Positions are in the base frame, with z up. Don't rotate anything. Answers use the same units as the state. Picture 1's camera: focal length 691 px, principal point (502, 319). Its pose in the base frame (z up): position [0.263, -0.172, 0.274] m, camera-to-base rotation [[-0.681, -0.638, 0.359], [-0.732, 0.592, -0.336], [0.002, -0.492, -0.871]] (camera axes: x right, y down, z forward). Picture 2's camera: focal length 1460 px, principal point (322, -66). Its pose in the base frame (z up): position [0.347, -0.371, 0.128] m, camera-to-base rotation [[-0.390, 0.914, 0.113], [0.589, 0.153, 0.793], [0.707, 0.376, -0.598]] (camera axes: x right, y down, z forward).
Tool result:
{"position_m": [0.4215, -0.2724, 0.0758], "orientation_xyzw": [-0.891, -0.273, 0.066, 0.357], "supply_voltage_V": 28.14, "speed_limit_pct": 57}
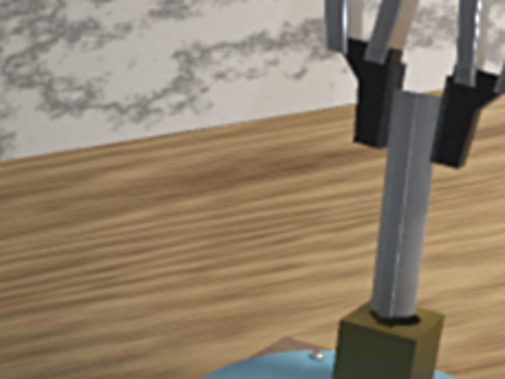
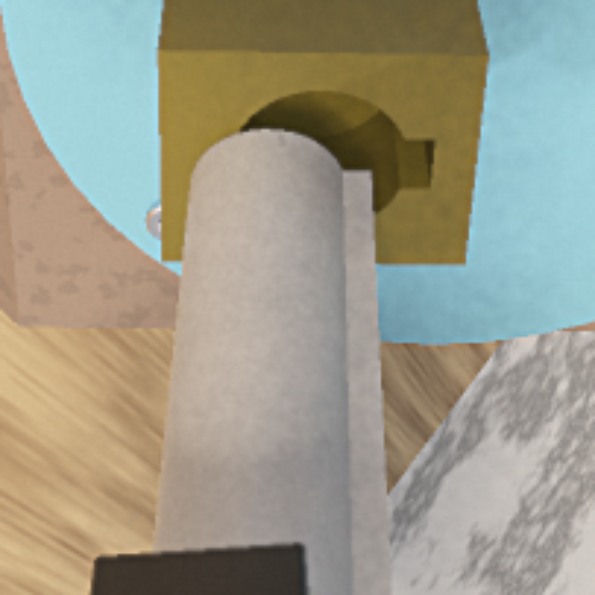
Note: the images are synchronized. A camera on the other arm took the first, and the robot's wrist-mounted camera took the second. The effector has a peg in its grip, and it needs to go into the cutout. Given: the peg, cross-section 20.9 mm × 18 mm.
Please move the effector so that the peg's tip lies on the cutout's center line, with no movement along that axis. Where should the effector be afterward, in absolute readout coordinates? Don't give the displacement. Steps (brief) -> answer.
Now at [0.4215, -0.2724, 0.0758]
Move by [-0.0050, 0.0019, 0.0039]
x: 0.4215 - 0.0050 = 0.4165
y: -0.2724 + 0.0019 = -0.2705
z: 0.0758 + 0.0039 = 0.0797
Answer: [0.4165, -0.2705, 0.0797]
